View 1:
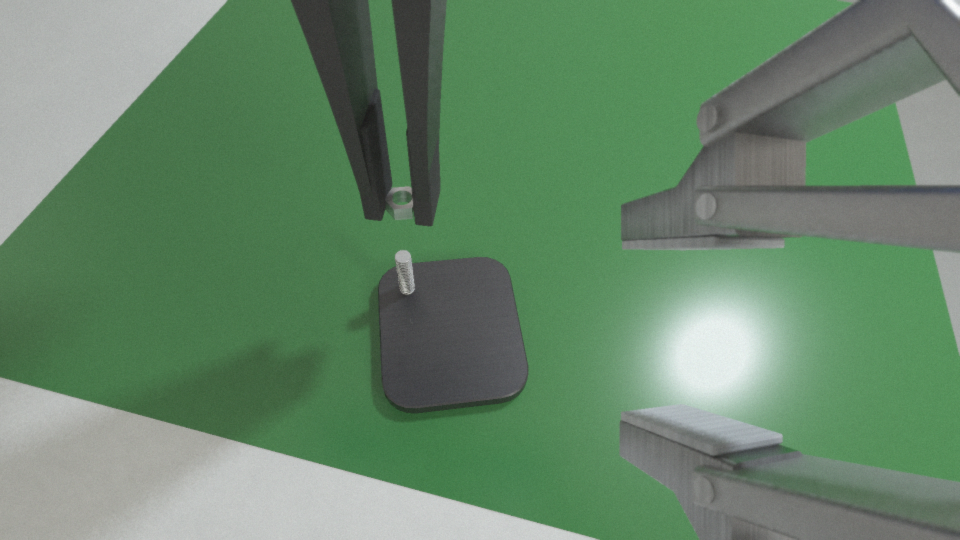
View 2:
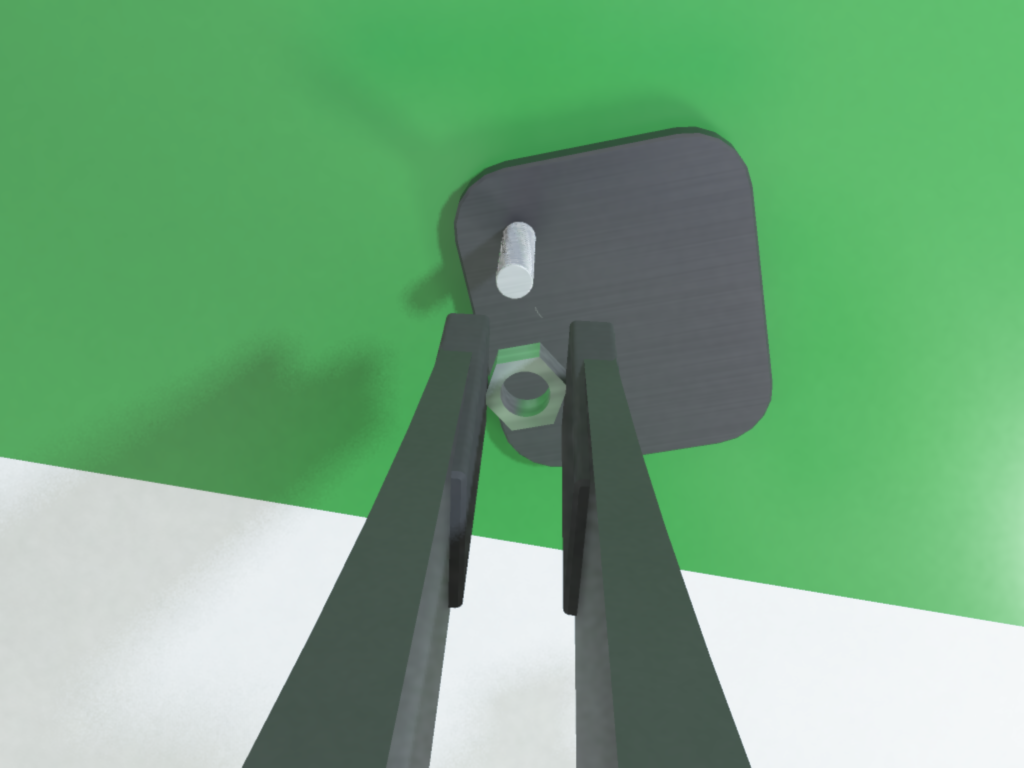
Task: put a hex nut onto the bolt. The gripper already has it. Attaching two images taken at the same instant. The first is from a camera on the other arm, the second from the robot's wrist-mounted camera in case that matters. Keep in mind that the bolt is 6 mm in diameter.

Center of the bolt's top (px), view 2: (514, 282)

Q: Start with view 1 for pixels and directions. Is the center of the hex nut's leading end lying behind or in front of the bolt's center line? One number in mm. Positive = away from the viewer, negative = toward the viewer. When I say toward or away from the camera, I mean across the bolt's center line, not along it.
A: -2.8

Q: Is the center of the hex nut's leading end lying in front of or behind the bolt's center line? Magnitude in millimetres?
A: In front, 2.8 mm
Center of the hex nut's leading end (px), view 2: (526, 378)
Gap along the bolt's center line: 28.5 mm
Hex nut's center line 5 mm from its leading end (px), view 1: (401, 197)
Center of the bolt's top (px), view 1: (402, 256)
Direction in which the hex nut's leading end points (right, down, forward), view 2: [0.04, -0.41, 0.91]
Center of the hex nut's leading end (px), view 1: (403, 209)
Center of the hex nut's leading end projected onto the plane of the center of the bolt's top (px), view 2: (531, 295)
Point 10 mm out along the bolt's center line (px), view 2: (511, 307)

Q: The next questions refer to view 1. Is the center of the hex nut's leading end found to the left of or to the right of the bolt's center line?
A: Right

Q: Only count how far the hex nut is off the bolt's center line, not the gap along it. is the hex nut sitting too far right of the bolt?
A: yes
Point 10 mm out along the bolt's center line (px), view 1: (400, 239)
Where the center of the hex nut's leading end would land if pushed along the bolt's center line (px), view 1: (409, 261)

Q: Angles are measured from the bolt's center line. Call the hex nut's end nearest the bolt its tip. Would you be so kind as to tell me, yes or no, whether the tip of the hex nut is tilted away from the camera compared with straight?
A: No

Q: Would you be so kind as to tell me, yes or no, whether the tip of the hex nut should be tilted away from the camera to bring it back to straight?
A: Yes
